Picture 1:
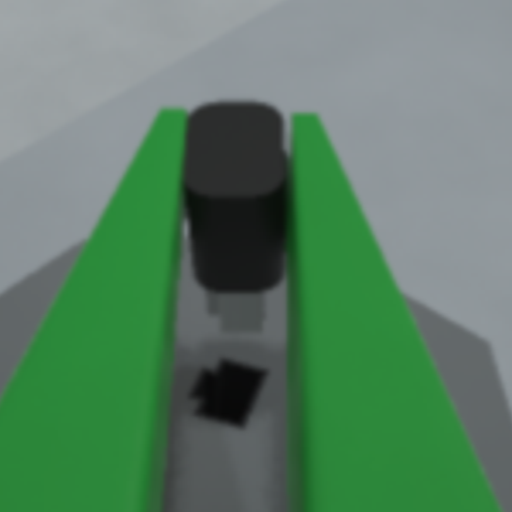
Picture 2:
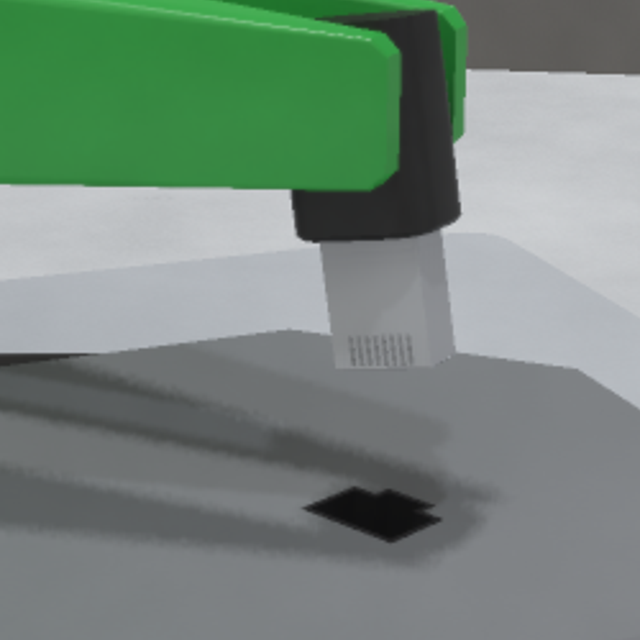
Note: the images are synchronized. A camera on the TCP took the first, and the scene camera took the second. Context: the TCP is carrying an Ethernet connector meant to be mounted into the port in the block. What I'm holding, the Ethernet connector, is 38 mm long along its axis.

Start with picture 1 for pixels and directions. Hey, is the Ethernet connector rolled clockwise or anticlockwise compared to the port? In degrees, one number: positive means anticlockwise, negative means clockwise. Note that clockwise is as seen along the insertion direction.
17
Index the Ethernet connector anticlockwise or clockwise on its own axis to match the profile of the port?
Clockwise
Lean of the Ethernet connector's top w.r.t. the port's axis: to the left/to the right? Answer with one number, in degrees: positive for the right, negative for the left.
-3
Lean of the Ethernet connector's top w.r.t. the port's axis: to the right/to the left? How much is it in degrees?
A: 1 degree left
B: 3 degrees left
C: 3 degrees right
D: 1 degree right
B
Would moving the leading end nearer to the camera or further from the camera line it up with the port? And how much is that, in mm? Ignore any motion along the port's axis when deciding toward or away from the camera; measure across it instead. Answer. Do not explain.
3 mm nearer
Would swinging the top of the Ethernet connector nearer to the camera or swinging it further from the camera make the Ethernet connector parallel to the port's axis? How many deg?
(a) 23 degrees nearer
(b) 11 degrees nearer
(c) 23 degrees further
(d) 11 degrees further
d
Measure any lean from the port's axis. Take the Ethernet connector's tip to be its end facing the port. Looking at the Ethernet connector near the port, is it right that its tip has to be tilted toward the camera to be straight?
Yes
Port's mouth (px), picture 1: (232, 392)
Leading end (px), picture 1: (243, 303)
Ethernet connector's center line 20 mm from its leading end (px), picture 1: (238, 228)
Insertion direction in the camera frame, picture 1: [-0.03, 0.85, 0.52]
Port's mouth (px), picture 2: (372, 514)
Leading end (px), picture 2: (396, 362)
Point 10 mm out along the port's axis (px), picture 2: (374, 432)
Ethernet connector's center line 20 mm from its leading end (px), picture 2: (374, 184)
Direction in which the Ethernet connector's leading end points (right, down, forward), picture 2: [0.10, 0.98, 0.18]
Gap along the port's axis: 19 mm
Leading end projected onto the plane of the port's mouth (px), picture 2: (392, 522)
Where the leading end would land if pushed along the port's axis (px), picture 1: (239, 379)
